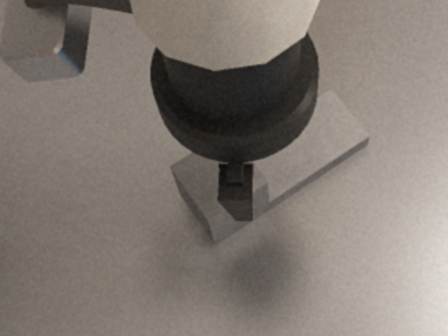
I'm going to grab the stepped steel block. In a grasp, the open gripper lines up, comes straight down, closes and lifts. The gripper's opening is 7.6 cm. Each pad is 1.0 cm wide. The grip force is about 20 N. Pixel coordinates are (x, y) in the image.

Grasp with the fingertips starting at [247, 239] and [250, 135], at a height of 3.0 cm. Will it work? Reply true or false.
false
